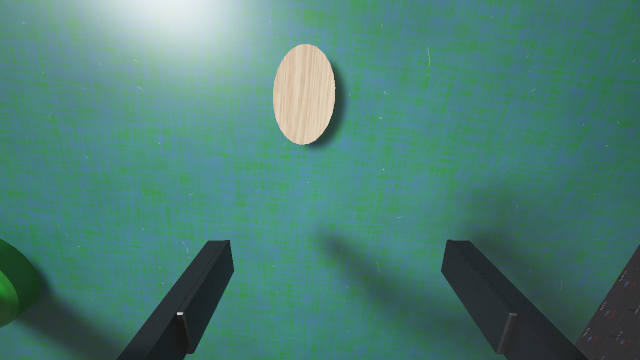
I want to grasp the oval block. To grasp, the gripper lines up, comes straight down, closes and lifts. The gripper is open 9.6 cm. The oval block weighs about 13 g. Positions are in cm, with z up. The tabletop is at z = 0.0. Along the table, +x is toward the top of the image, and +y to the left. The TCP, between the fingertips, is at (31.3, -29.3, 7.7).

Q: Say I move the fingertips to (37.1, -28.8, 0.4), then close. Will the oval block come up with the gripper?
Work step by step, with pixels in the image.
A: Open fingertips: (252, 111) and (398, 110)
Their height above the table: 0.4 cm
Way in: clear.
The fingers overlap it by 0.8 cm from their tips.
Width at the pads: 3.7 cm
Once gripped, the pads press on it about 5° from head-on.
Weight: about 13 g
Center of mass: (304, 97), 0.9 cm horizontally from the middle of where it's gripped
The pads can hold that.
Answer: Yes.

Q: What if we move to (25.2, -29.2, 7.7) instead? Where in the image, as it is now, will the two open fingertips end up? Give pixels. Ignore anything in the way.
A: (242, 349) and (421, 349)

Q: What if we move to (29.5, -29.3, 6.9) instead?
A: (241, 274) and (430, 275)

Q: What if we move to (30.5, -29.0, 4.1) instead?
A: (248, 228) and (406, 228)

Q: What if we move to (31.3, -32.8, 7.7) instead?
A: (307, 254) and (519, 254)

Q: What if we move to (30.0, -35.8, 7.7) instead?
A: (373, 277) and (578, 277)

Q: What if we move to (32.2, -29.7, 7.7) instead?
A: (238, 237) and (455, 237)

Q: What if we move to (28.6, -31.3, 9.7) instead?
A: (272, 337) and (503, 338)

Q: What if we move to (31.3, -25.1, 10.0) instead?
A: (96, 293) and (356, 294)
